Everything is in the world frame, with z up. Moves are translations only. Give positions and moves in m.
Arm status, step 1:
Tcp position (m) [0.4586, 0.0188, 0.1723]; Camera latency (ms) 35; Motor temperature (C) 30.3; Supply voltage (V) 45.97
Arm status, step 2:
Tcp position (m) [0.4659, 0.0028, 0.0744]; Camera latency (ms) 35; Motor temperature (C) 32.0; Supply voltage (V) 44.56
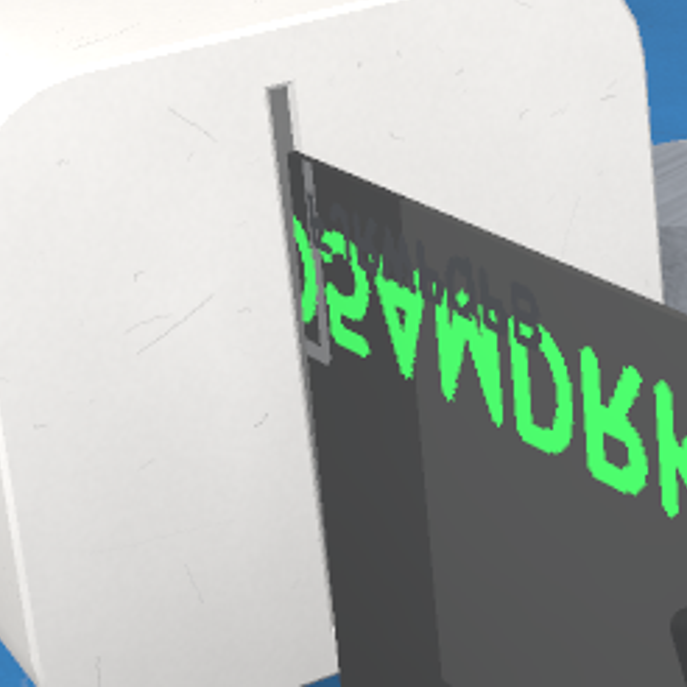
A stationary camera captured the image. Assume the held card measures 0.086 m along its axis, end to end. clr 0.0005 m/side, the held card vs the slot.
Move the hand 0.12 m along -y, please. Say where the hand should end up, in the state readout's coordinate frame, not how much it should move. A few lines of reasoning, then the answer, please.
Now at [0.4659, 0.0028, 0.0744]
Move by [0.0000, -0.1200, 0.0000]
x: 0.4659 + 0.0000 = 0.4659
y: 0.0028 - 0.1200 = -0.1172
z: 0.0744 + 0.0000 = 0.0744
So: [0.4659, -0.1172, 0.0744]
